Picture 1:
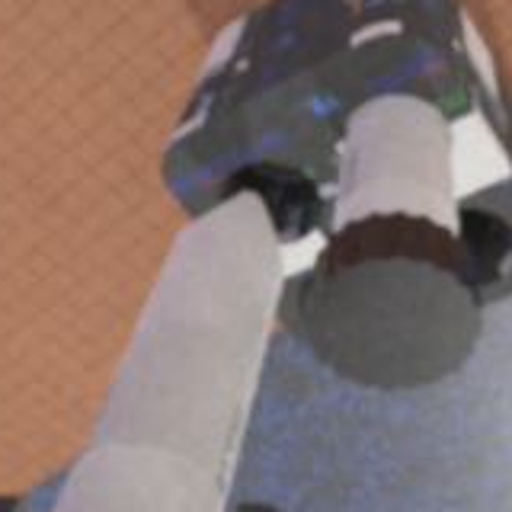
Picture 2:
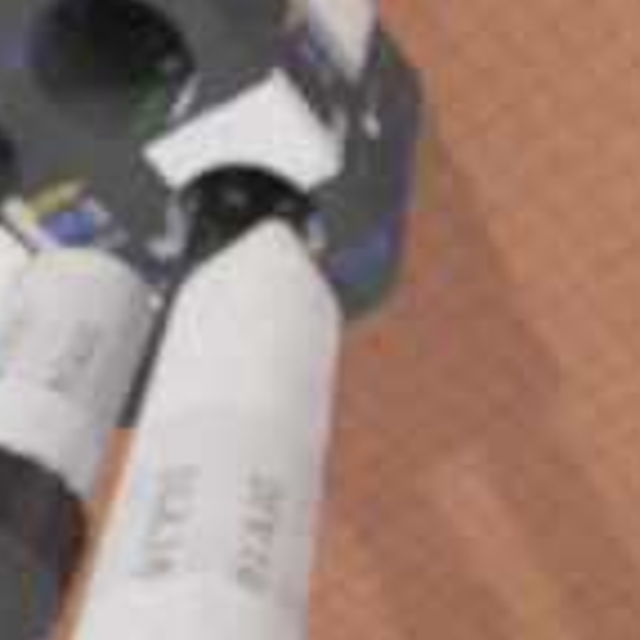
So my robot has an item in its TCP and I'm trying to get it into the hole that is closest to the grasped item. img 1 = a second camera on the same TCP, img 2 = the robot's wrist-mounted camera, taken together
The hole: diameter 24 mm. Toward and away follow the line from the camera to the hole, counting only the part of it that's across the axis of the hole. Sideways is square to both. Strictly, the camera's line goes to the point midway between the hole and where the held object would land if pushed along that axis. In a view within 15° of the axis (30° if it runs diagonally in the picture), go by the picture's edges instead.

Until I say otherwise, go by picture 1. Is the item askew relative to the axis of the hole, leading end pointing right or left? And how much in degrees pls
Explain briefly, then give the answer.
Leading end at (249, 202)
50 mm back along its center line: (190, 369)
If it were straight, that would be at (203, 369)
The difference has a component of 12.2 px left
At about 5.84 px/mm, that's 12.2 / 5.84 = 2.1 mm
Its rear end leans asin(2.1 / 50) = 2° that way, so its leading end points right
Answer: right, 2°
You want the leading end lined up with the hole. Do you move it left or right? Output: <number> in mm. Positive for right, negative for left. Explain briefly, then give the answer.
Leading end at (249, 202), hole at (271, 205)
Gap along the axis ≈ 1.4 mm
Pushed straight in, it lands at (250, 199)
Its miss has a component of 21.9 px left
Scale that way ≈ 4.48 px/mm
Offset = 21.9 / 4.48 = 4.9 mm
Answer: 4.9
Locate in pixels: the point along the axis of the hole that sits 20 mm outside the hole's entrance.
(258, 261)
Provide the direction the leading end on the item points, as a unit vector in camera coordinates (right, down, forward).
[0.05, -0.50, 0.87]
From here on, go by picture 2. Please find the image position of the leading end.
(275, 237)
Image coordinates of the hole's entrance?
(246, 224)
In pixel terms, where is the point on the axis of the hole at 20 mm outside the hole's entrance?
(220, 303)
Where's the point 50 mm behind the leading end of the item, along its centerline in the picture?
(226, 471)
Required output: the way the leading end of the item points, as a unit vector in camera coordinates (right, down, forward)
[-0.10, -0.50, 0.86]
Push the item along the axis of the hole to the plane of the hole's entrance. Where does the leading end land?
(276, 232)
